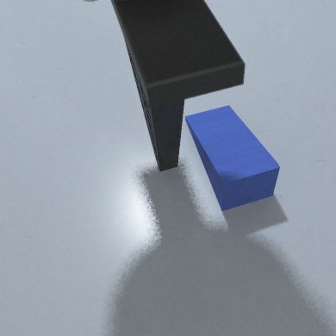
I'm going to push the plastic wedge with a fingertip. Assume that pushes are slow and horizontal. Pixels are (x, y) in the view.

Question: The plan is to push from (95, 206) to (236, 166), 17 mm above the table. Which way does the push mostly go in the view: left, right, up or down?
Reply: right

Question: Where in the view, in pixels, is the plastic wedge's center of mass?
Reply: (231, 156)

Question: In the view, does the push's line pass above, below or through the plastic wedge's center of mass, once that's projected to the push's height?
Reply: Below it

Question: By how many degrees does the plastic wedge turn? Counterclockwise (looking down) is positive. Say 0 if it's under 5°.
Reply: 21
